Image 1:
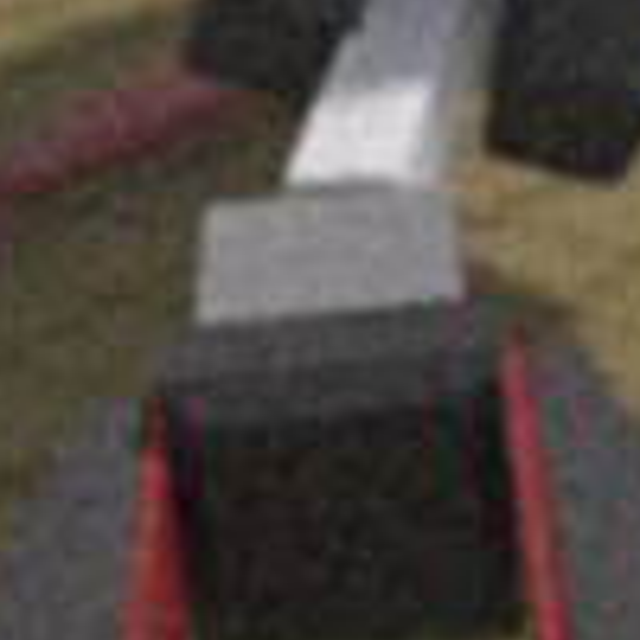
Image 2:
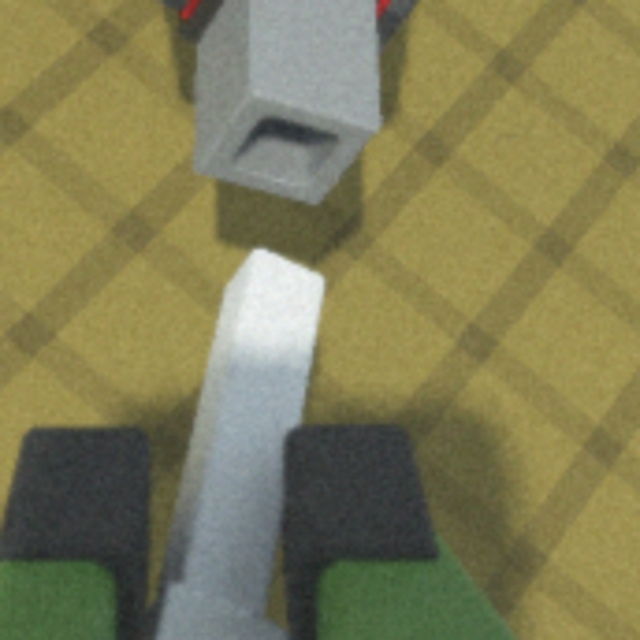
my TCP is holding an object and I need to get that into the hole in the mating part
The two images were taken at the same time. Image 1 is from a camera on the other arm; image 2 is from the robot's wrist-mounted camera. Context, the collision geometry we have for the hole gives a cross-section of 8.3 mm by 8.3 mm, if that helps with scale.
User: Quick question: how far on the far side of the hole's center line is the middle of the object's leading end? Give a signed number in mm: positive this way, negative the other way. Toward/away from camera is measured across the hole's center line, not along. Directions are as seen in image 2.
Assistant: +2
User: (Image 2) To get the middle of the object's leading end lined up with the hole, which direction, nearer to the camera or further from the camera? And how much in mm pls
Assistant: Nearer, 2 mm
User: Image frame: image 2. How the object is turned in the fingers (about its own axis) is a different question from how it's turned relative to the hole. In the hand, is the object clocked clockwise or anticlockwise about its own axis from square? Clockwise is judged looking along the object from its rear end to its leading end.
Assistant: Clockwise
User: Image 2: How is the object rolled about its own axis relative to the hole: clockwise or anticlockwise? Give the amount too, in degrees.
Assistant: Clockwise, 1°
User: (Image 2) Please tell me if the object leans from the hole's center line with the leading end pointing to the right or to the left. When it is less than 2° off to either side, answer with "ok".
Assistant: Right
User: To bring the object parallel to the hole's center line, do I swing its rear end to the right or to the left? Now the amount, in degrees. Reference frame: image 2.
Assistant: Right, 9°
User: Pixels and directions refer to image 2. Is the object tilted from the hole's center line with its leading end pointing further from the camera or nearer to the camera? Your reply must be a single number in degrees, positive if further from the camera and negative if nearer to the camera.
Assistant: +9
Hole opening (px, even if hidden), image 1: [340, 302]
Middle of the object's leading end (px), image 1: [346, 231]
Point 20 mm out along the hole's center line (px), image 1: [337, 165]
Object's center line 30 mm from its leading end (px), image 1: [424, 19]
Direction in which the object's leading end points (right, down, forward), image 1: [-0.19, 0.55, -0.81]
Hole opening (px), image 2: [285, 152]
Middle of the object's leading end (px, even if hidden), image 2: [275, 282]
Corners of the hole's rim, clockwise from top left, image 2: [263, 114], [344, 138], [306, 187], [228, 166]
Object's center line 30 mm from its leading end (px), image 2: [221, 547]
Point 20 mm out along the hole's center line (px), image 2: [287, 328]
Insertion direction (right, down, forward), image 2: [0.01, -0.83, 0.56]
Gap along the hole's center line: 14 mm
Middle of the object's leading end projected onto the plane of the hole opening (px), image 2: [274, 162]
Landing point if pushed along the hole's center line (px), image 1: [349, 331]
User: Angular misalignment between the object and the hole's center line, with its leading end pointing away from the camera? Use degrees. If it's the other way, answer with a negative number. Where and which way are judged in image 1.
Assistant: +6
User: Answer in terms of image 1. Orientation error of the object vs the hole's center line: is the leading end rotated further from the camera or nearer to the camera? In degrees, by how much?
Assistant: Further, 6°
